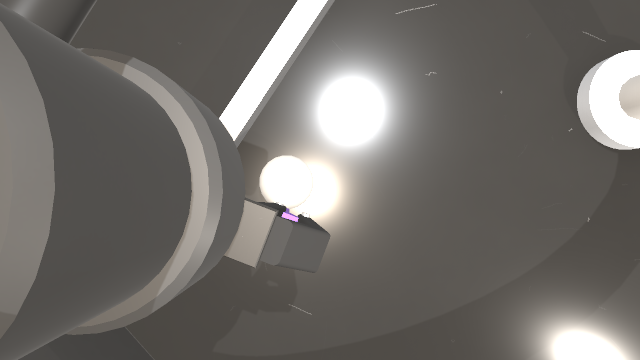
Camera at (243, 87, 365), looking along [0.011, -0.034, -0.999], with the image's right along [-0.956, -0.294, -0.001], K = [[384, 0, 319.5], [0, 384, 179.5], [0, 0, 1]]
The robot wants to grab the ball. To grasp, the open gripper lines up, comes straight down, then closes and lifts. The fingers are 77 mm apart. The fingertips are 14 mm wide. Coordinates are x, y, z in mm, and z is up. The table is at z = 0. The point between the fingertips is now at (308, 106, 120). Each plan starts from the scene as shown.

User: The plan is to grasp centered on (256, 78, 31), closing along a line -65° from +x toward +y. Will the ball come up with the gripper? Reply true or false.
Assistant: false

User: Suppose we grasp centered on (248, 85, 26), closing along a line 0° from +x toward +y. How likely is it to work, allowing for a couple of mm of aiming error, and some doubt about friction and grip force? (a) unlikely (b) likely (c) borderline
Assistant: a

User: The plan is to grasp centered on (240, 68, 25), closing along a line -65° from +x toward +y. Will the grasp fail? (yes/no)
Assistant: yes

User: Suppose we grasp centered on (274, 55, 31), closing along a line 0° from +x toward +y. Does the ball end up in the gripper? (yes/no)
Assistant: no

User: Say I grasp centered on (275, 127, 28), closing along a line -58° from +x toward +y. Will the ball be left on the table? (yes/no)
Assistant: yes

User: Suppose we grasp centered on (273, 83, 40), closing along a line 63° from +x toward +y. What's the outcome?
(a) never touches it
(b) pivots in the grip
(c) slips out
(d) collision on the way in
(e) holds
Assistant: c

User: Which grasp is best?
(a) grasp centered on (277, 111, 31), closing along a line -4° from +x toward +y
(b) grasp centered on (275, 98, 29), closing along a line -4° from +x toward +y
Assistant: (b)

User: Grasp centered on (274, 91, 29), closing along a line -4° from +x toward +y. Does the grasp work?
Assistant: Yes.
